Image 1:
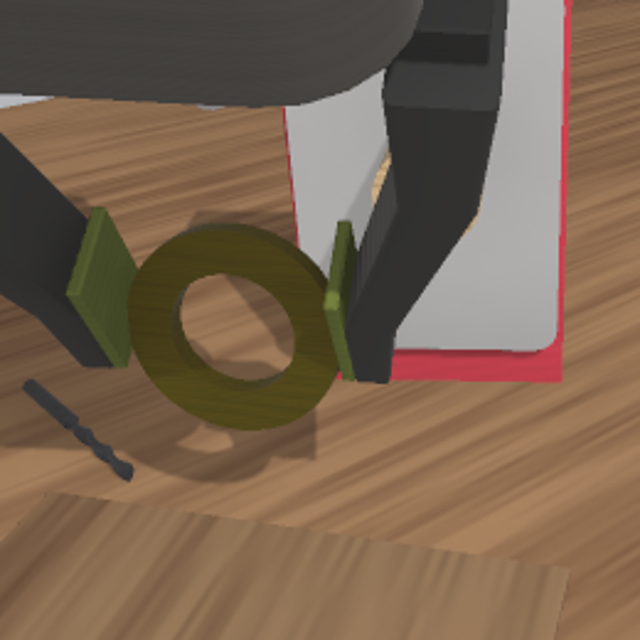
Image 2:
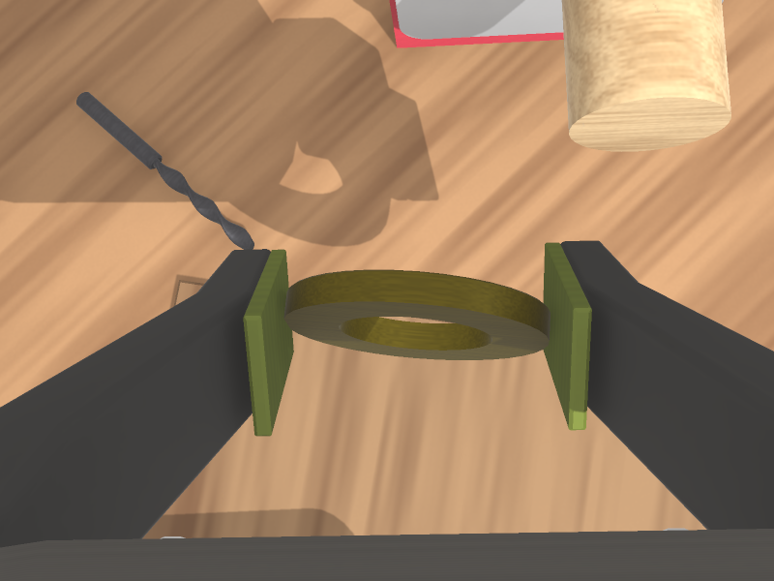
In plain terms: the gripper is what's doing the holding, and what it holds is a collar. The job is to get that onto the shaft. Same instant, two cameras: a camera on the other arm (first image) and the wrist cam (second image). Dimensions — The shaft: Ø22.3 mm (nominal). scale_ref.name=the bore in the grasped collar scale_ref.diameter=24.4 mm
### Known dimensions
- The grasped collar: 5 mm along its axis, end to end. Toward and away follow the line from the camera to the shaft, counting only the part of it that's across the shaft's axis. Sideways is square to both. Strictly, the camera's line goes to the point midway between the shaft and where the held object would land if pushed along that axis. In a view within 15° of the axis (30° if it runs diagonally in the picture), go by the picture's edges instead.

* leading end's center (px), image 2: (417,306)
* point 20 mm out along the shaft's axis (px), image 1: (415,239)
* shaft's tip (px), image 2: (648,126)
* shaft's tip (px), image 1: (426,198)
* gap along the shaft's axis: 22.1 mm

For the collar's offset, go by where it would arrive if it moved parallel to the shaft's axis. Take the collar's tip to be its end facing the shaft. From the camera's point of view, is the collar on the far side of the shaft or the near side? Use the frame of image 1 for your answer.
The far side

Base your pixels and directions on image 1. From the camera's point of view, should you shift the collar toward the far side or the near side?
The near side
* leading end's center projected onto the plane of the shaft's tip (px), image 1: (268,272)
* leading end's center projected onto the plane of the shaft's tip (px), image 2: (414,172)

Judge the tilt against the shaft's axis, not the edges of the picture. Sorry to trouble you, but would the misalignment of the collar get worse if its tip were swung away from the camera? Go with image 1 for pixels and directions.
Yes
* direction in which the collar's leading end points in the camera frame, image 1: [0.13, -0.39, 0.91]
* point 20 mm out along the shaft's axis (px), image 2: (657,264)
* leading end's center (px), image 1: (241,324)
